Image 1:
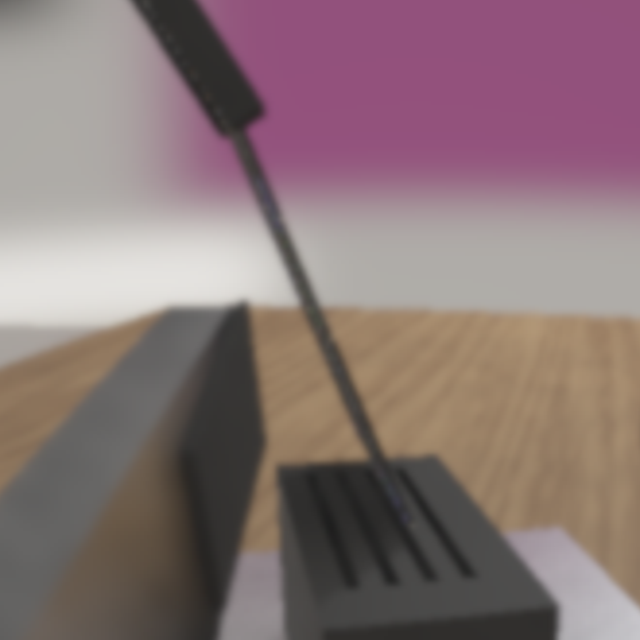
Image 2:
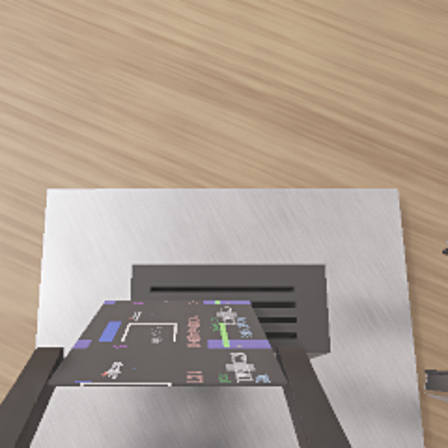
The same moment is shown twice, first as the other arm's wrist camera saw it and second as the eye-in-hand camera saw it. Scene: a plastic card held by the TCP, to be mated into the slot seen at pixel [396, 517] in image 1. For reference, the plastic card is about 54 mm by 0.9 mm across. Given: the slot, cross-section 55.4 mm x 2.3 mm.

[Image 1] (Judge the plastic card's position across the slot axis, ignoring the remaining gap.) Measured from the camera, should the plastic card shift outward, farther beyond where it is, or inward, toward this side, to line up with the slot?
Inward

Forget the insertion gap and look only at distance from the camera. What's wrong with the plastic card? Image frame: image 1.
Too far from the camera.

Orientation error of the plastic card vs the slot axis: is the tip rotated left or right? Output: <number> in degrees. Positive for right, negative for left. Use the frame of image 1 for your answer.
+21

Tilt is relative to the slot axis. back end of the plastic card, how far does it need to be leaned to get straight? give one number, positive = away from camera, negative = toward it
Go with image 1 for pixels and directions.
+5°

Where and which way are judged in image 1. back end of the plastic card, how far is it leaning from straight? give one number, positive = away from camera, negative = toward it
-5°
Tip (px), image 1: (382, 476)
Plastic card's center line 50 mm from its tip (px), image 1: (276, 229)
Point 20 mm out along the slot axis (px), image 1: (395, 404)
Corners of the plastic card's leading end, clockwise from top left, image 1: (358, 439), (362, 437), (414, 523), (409, 525)
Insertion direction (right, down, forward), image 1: [0.00, 0.96, 0.26]
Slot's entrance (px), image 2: (222, 304)
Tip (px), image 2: (177, 301)
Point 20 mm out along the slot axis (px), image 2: (225, 295)
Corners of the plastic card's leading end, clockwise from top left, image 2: (109, 300), (245, 300), (245, 302), (109, 302)
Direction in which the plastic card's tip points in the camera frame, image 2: [0.00, -0.11, 0.99]
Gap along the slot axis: 2 mm
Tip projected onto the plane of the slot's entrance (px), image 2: (177, 302)
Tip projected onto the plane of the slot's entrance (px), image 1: (382, 486)
